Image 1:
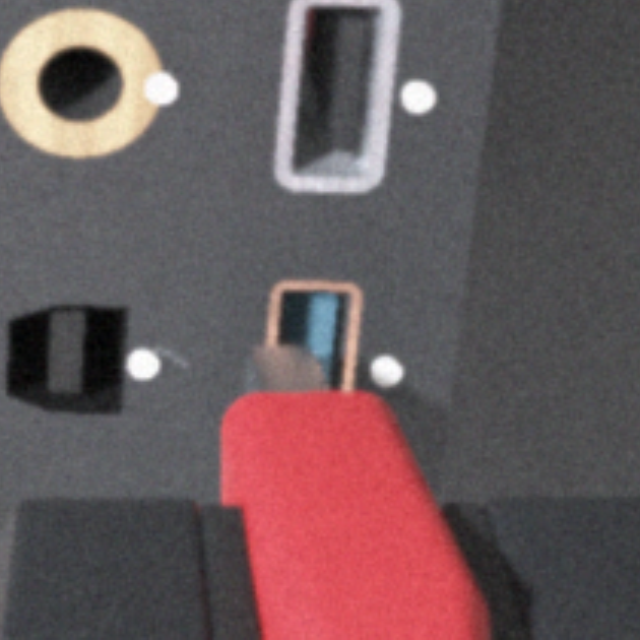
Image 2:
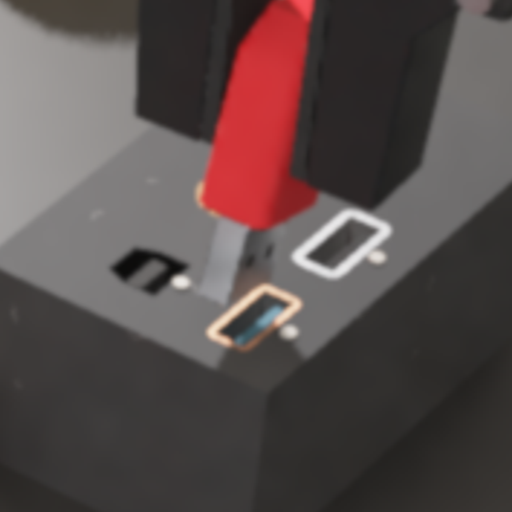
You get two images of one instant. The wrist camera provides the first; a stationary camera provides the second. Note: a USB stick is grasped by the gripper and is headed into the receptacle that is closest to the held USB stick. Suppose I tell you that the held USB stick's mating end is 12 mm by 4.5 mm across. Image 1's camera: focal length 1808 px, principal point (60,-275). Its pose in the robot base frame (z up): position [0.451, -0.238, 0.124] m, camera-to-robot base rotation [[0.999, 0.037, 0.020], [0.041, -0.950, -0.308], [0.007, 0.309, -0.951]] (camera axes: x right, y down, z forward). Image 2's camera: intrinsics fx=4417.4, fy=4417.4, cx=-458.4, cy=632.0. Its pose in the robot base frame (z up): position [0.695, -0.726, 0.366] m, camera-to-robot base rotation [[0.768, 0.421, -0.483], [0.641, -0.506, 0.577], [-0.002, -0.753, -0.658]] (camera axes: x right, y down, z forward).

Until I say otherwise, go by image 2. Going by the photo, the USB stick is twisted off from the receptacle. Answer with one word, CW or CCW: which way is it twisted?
CCW
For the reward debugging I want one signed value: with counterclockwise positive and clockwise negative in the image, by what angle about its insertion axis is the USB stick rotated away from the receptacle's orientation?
2.3°
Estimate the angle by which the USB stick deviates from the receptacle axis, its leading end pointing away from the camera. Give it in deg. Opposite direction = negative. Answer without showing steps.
-13.2
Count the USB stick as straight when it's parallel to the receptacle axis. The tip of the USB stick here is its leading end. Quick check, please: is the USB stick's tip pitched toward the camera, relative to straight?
Yes
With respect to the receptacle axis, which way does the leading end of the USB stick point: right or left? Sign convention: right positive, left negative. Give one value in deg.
-7.5
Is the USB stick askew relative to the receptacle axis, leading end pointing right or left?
left
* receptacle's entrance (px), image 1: (309,367)
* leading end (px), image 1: (278,433)
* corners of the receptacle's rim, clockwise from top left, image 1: (280,288), (353,290), (337,443), (266,441)
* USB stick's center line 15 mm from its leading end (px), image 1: (315,547)
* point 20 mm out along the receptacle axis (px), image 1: (357,590)
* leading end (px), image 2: (233,289)
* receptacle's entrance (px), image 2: (254,318)
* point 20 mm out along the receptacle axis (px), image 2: (270,191)
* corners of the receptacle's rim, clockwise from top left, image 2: (211,333), (264,288), (296,303), (244,348)
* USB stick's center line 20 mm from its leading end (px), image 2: (272,148)
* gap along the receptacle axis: 0.45 cm
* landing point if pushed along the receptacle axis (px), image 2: (230,317)
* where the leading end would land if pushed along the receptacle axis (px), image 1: (270,388)
